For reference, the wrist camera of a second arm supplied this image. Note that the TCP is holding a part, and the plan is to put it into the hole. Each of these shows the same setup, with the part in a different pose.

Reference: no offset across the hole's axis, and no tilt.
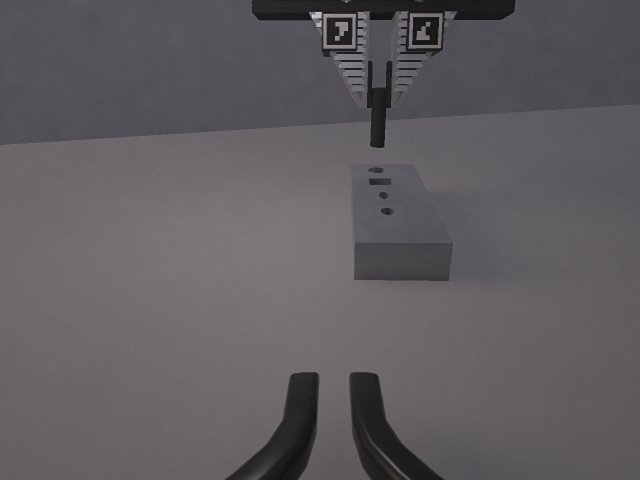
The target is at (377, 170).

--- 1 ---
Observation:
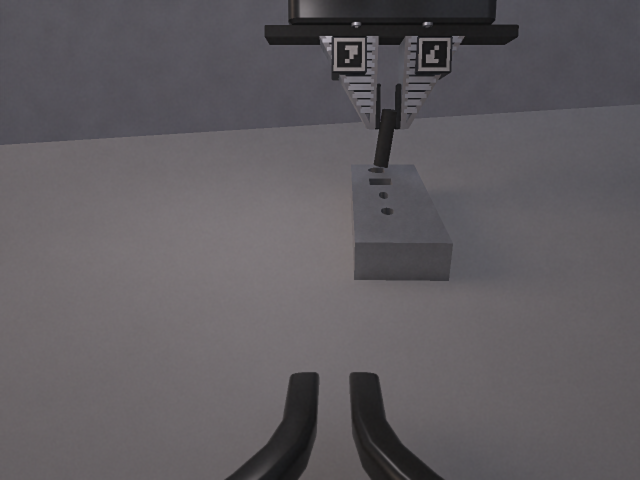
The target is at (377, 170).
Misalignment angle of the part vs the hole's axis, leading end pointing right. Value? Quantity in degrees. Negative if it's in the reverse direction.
-7
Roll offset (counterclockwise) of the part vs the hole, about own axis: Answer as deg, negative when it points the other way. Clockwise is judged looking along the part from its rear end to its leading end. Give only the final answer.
+1
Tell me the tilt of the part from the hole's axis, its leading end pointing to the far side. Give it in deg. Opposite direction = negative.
-2

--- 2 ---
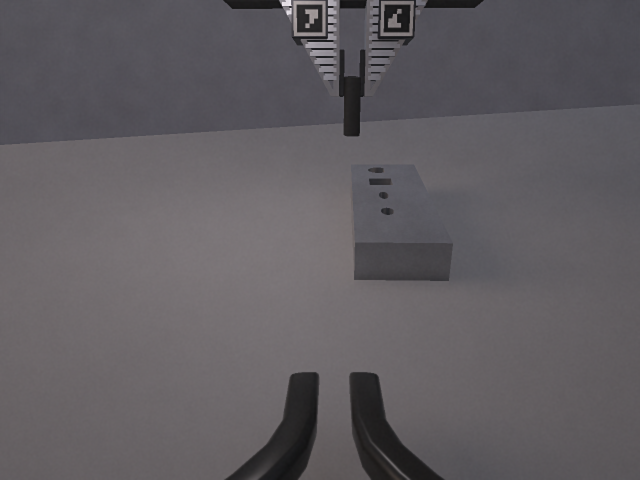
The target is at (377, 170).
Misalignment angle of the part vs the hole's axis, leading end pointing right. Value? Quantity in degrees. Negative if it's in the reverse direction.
0
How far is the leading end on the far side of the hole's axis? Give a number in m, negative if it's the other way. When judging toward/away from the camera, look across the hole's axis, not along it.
+0.001
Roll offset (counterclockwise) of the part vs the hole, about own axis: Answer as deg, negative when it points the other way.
+21
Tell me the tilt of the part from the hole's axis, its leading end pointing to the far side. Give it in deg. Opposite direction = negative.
0
